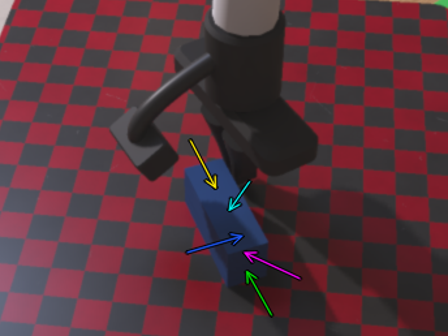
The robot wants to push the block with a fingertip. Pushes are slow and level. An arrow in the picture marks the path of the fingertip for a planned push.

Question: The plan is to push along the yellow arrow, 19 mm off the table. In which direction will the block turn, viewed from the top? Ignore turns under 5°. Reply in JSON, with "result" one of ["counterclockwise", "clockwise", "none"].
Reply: {"result": "none"}
